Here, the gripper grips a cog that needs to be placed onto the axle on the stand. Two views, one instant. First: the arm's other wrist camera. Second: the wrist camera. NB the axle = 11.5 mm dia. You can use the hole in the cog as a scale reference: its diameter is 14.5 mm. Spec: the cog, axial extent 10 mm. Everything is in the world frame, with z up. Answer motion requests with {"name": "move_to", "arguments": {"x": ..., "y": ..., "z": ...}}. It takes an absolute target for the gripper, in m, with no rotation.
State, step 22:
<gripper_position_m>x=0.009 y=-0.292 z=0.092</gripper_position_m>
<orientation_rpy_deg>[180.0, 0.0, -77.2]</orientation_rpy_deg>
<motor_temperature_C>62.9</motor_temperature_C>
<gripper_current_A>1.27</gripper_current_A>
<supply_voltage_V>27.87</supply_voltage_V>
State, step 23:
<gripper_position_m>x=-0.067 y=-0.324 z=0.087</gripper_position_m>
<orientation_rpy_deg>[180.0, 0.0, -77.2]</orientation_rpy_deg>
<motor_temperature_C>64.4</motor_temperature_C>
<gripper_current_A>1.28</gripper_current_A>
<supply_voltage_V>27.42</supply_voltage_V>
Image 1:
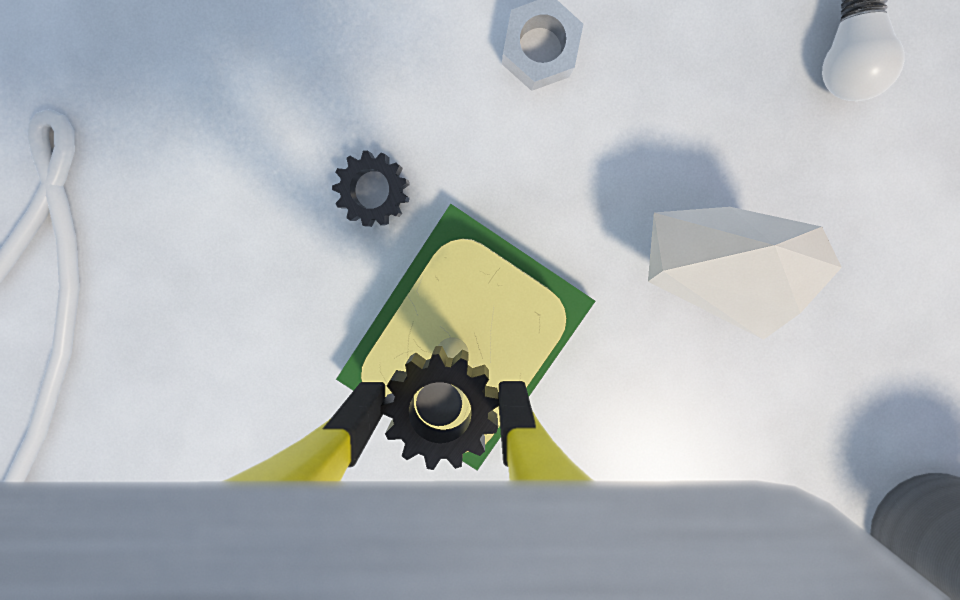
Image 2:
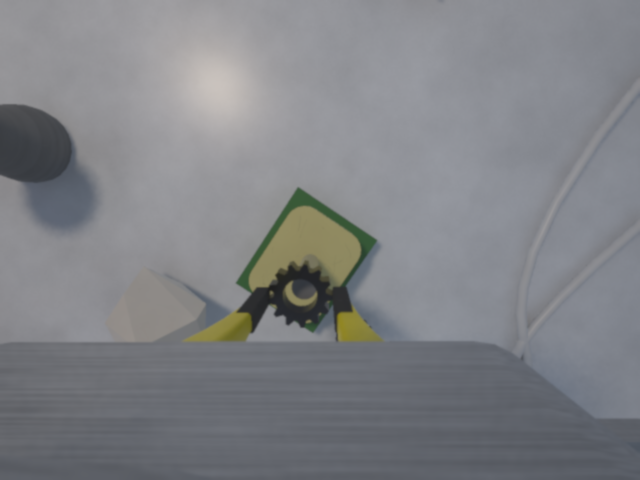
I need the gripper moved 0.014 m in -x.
{"name": "move_to", "arguments": {"x": -0.081, "y": -0.324, "z": 0.087}}
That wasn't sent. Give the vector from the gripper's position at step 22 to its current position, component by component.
x=-0.076 y=-0.032 z=-0.005
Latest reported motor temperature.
64.4 C
